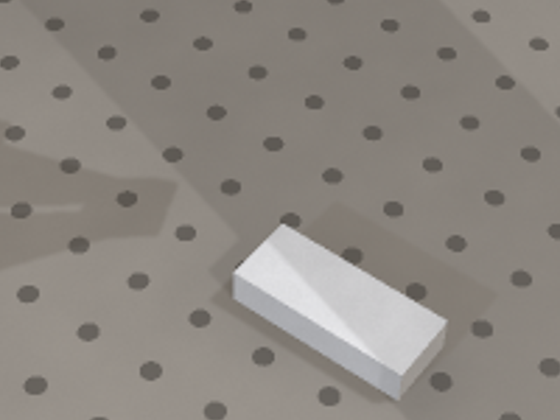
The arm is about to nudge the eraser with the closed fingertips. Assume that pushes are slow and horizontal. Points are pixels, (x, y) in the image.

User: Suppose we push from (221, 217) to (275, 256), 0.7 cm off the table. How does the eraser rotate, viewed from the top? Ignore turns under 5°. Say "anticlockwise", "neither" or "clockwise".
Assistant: neither
